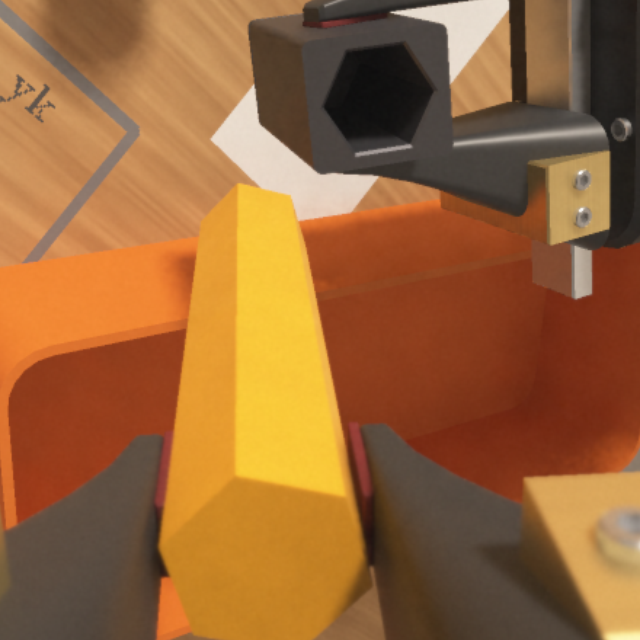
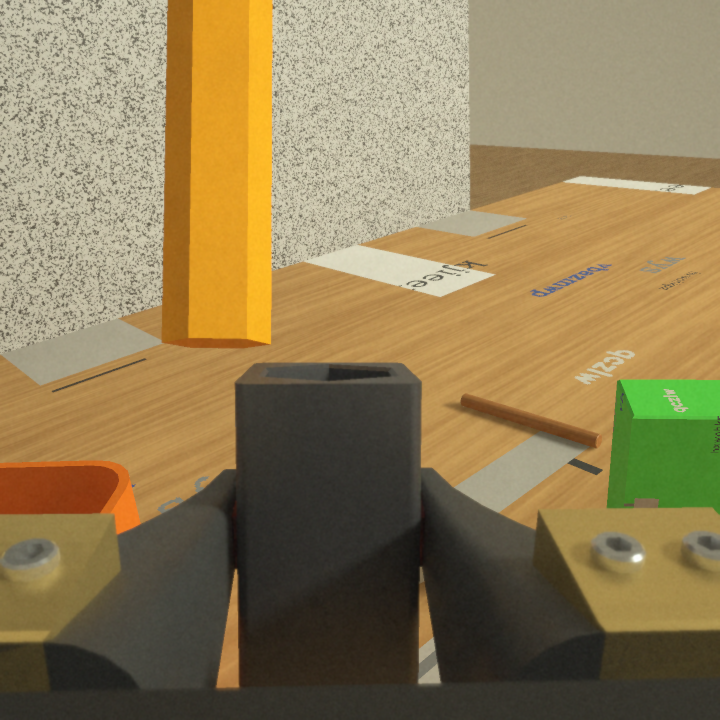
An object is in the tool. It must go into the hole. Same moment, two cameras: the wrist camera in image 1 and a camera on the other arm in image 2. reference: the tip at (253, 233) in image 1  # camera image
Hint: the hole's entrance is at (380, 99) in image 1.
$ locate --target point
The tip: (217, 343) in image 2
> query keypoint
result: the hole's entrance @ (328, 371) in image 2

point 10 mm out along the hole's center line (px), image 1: (397, 107)
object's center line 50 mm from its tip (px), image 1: (257, 338)
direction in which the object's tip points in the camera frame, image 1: [-0.06, -0.35, 0.93]
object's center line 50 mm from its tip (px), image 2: (219, 77)
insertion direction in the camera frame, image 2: [0.00, 1.00, 0.09]
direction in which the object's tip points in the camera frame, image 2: [0.01, 1.00, -0.09]
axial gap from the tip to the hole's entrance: 2 mm
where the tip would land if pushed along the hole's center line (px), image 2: (217, 355)
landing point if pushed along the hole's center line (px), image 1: (251, 230)
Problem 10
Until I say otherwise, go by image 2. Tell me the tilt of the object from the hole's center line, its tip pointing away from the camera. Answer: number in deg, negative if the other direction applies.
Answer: -10
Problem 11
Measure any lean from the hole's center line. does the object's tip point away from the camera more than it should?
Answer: no
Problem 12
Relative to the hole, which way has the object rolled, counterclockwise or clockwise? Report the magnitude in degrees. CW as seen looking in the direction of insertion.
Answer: clockwise, 20 degrees
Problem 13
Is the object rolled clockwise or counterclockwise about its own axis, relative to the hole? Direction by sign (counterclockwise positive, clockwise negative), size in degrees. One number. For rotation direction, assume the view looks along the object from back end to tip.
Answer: -20
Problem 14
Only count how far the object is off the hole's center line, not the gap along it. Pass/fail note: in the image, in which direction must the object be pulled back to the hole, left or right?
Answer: Right
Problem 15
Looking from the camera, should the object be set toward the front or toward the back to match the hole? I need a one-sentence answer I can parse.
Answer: It should be set toward the front.
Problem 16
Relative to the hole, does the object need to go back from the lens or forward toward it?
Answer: Forward toward the lens, 28 mm.
